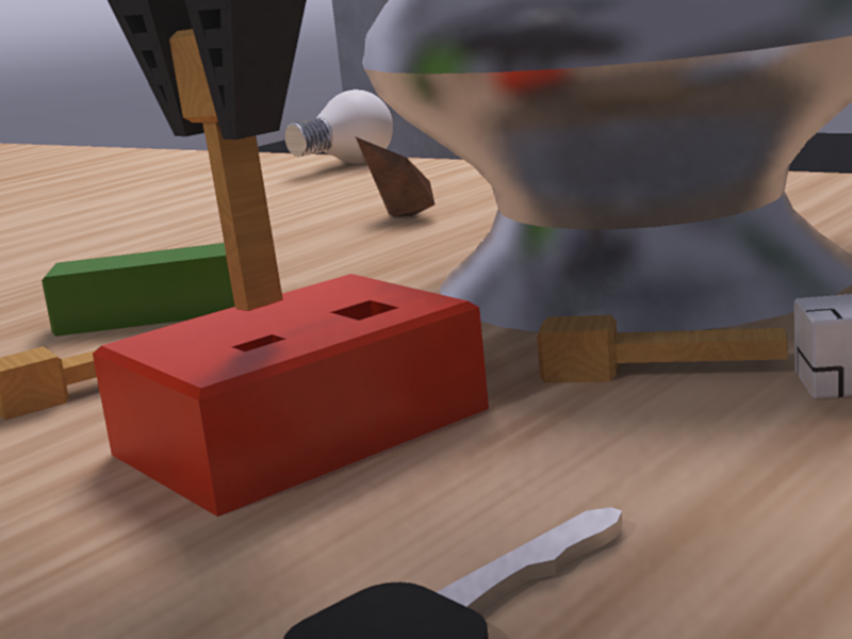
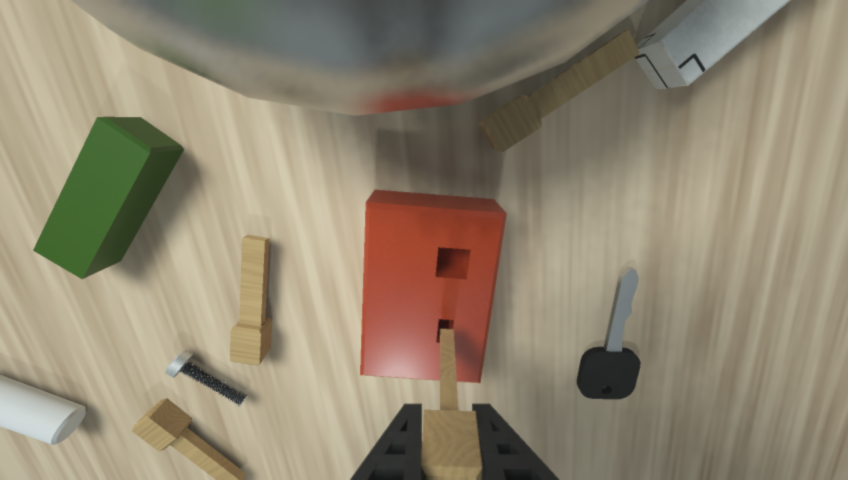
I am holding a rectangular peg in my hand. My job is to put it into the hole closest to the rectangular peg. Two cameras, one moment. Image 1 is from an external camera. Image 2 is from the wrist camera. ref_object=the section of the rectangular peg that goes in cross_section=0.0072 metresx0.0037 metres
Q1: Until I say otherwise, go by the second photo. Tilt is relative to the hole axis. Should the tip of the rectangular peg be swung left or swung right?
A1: It should be swung left.
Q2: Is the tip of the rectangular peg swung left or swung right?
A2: It's swung right.
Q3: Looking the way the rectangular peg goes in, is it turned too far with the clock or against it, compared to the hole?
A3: Against it
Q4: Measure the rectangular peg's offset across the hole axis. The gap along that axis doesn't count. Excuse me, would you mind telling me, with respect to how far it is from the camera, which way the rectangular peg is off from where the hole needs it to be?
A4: Too near the camera
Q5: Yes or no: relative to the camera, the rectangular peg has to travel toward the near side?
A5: No
